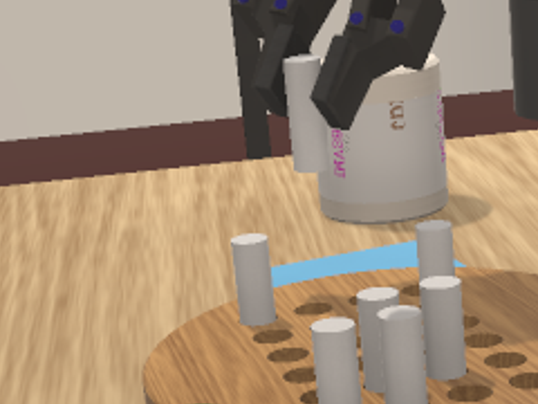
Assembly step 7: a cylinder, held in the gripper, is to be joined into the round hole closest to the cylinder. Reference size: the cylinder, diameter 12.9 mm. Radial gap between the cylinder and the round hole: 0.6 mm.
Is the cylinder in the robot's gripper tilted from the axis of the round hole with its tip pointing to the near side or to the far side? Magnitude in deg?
0°
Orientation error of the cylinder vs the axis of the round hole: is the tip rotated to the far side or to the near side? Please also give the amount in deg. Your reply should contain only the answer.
0°
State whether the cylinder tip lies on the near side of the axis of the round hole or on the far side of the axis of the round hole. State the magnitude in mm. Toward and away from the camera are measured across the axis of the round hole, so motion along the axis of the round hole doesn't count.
Unclear from this view: somewhere between 12.0 mm to the near side and 1.0 mm to the near side. A closer look or another angle would help.
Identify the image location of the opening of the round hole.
(313, 309)
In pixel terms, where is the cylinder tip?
(312, 168)
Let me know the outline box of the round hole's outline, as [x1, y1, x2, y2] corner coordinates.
[293, 302, 332, 315]
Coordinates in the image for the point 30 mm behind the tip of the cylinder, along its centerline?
(304, 83)
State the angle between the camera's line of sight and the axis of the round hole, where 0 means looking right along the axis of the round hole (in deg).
71°
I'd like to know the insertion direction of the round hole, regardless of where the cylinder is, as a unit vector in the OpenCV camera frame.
[0.07, 0.94, 0.33]
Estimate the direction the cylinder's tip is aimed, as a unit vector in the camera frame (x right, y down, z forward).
[0.07, 0.94, 0.33]
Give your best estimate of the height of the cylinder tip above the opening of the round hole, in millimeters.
52.7 mm
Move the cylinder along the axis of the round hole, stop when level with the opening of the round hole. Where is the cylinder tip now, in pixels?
(326, 310)
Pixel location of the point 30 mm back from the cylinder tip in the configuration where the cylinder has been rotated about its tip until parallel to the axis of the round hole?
(304, 83)
